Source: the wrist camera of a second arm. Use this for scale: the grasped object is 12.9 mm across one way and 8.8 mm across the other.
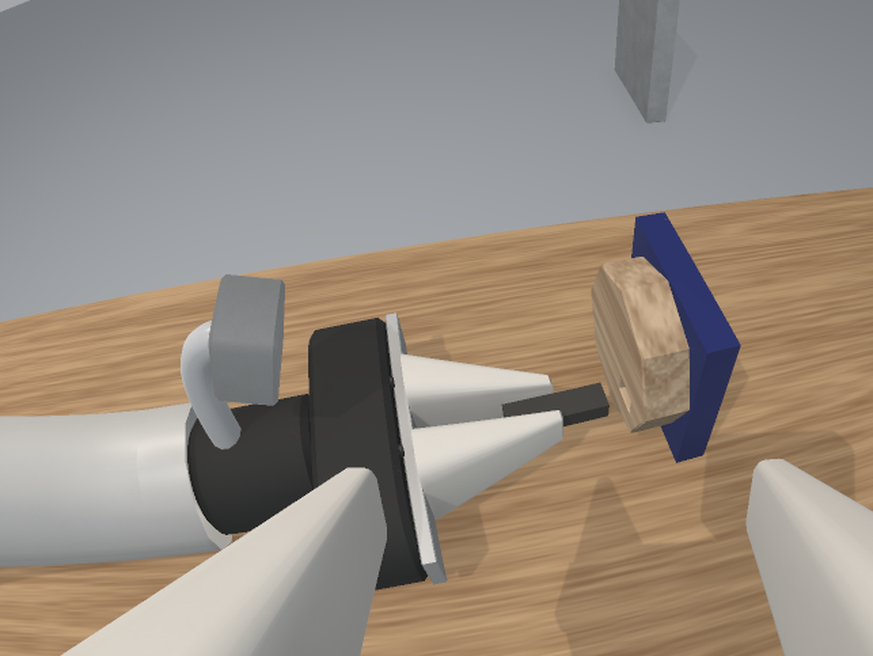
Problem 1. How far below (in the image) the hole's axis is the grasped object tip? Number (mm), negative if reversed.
0.1
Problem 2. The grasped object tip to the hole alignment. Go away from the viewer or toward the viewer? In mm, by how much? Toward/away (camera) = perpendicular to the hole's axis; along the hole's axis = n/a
Hard to tell from this view: probably between 10.0 mm toward and 1.0 mm away. A closer look or another angle would help.
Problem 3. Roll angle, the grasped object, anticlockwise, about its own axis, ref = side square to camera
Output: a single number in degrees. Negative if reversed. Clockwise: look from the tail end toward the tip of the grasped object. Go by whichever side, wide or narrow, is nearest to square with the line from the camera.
32
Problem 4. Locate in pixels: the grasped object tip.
(604, 399)
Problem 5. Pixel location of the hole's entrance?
(624, 394)
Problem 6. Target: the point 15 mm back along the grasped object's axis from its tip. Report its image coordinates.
(572, 406)
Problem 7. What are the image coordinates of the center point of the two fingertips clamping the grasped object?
(556, 406)
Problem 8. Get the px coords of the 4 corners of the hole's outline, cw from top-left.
(620, 375), (630, 400), (628, 412), (619, 388)
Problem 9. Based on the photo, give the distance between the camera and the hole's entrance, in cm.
29.7 cm
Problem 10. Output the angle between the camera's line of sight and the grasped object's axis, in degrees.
78°
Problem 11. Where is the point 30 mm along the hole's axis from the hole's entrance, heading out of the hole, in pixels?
(560, 408)
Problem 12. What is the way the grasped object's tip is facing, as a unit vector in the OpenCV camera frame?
[0.95, -0.19, 0.23]
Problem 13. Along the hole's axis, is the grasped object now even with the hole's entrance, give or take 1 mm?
no
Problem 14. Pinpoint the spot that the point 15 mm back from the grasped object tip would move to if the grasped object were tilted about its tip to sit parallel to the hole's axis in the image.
(572, 406)
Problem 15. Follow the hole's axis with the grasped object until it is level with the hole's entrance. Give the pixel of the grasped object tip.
(624, 394)
